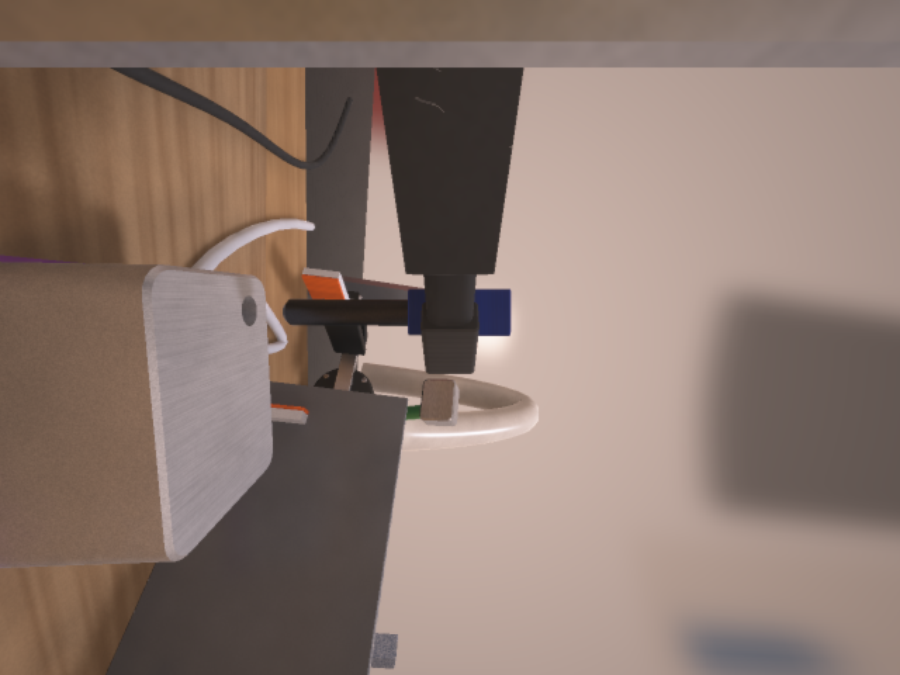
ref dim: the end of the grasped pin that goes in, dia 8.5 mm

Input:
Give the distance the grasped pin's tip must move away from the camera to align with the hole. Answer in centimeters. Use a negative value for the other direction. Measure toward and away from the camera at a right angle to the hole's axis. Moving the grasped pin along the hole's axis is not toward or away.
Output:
-0.03

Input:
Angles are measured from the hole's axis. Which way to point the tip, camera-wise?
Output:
Toward the camera.

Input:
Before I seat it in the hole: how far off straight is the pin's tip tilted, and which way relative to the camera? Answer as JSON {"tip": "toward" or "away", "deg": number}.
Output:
{"tip": "away", "deg": 6}

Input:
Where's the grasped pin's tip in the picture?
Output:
(286, 312)

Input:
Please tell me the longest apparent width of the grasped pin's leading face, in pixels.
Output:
17

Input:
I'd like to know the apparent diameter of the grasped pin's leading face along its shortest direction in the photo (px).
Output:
8

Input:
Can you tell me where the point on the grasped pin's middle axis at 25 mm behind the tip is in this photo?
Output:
(363, 312)

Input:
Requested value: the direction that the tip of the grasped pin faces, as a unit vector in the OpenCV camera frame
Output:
[-1.00, -0.01, 0.04]

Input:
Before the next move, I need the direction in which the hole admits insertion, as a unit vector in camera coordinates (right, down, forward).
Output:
[-1.00, 0.00, -0.07]

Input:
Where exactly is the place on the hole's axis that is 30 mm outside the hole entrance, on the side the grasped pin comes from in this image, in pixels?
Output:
(344, 311)

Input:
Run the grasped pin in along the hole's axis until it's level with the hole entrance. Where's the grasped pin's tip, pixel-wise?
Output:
(250, 311)
